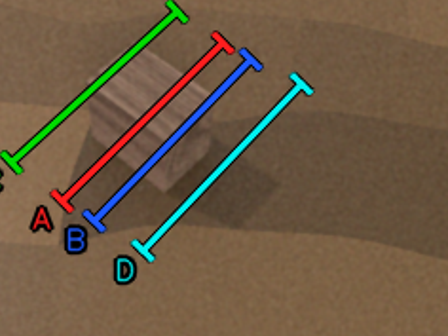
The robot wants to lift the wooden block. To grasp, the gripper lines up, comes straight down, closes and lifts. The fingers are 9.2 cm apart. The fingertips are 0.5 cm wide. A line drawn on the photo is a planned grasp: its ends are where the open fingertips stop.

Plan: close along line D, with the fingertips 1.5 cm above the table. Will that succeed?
No
